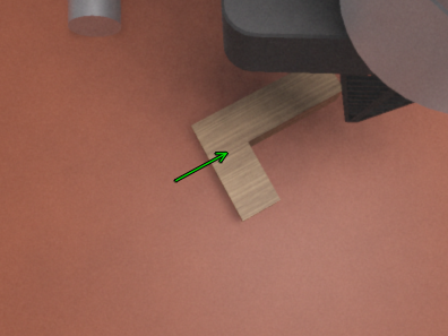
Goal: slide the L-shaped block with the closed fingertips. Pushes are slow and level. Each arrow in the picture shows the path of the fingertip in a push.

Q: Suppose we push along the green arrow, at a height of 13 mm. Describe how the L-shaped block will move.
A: It slides along with almost no turn.
